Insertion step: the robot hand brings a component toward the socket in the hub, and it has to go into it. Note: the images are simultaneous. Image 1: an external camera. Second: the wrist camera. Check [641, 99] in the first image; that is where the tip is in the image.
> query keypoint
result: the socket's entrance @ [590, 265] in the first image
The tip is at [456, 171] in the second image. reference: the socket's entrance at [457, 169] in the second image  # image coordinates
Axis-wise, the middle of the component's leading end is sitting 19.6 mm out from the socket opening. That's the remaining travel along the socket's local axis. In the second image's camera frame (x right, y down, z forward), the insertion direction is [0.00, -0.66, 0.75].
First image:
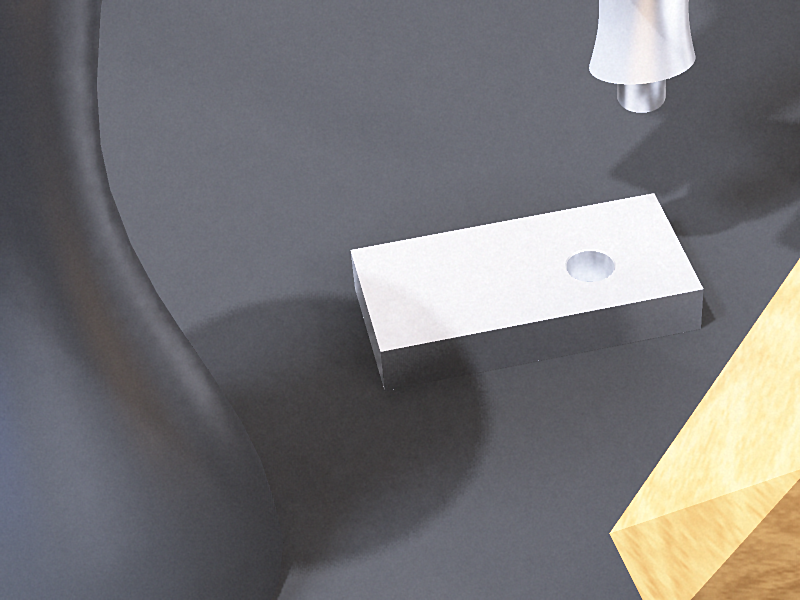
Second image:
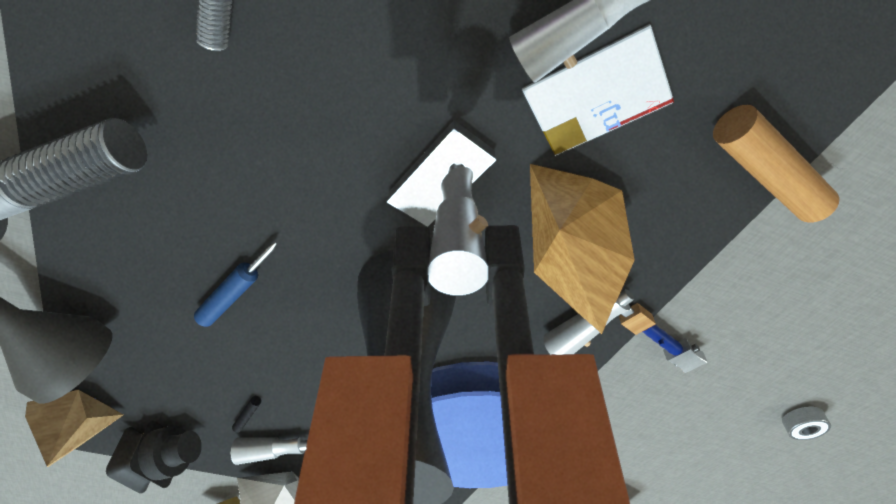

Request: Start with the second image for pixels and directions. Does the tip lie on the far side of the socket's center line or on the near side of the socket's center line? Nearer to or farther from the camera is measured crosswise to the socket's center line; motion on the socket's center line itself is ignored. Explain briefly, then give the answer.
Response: The second image: tip at [456, 171], socket at [457, 169]
The first image: tip at [641, 99], socket at [590, 265]
Let g be the gap along the axis, d the offset away from the second image's camera, and s the offset to the right in the second image
s ≈ -0.2 mm
In the second image it looks 0.8 mm out along the axis: 0.55 g + 0.83 d = 0.8
In the first image it looks 21.5 mm out along the axis: 0.75 g - 0.55 d - 0.36 s = 21.5
Solving: g = 19.7 mm, d = -12.1 mm
=> near side
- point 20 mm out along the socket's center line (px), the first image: [590, 145]
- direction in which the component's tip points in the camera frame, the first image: [0.07, 0.74, 0.67]
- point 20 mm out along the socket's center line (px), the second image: [457, 200]
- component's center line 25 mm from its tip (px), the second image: [457, 216]
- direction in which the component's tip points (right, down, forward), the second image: [0.00, -0.66, 0.75]
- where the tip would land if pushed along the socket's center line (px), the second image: [456, 142]
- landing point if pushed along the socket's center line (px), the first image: [637, 216]
